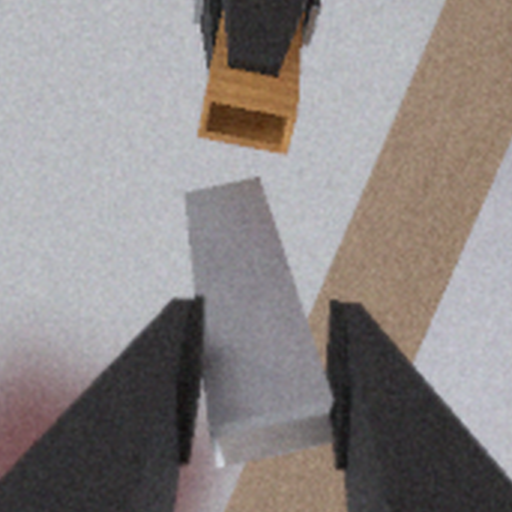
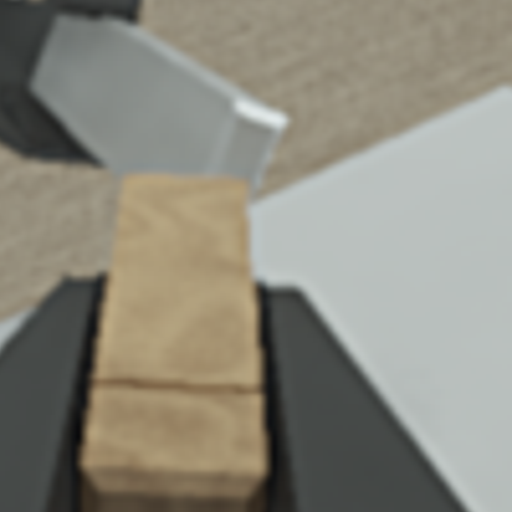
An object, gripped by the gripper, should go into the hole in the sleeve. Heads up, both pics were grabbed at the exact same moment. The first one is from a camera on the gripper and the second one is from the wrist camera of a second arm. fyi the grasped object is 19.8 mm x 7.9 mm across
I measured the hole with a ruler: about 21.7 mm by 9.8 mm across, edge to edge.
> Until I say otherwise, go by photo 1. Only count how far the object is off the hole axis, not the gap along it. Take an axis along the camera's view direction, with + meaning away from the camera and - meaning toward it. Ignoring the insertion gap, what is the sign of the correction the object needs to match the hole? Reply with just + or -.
-
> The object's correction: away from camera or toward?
Toward the camera.
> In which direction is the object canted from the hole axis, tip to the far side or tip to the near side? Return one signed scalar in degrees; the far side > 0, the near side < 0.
17
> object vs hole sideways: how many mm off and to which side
3.1 mm, left
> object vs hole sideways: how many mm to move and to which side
3.1 mm, right
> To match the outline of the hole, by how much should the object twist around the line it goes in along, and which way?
Clockwise, 21°.
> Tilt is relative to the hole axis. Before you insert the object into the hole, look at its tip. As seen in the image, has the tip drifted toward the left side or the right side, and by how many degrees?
The left side, 8 degrees
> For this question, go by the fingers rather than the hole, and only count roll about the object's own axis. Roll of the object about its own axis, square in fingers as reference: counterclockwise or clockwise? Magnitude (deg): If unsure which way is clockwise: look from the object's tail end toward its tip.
Counterclockwise, 12°
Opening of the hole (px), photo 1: (246, 125)
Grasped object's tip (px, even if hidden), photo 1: (224, 196)
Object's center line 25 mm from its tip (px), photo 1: (232, 236)
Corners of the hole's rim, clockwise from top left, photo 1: (210, 103), (288, 119), (281, 147), (205, 132)
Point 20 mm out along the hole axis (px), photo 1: (240, 168)
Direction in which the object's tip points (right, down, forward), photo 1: [-0.10, -0.39, 0.92]
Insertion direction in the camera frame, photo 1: [0.08, -0.62, 0.78]
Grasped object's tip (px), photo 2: (234, 180)
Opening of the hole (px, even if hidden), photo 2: (181, 278)
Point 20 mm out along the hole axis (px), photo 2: (184, 212)
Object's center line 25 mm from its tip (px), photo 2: (180, 137)
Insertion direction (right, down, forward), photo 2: [-0.07, 0.35, -0.93]
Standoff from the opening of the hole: 24.8 mm
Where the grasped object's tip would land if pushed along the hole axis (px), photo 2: (237, 259)
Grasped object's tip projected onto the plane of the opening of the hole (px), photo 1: (232, 142)
